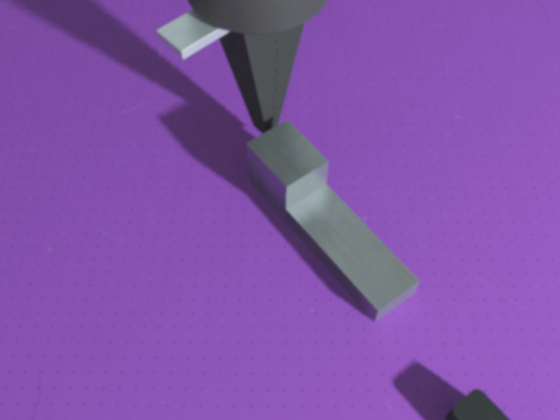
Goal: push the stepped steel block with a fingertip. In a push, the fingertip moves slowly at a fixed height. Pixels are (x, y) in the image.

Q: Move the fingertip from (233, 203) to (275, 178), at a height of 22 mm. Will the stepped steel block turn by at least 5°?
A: Yes
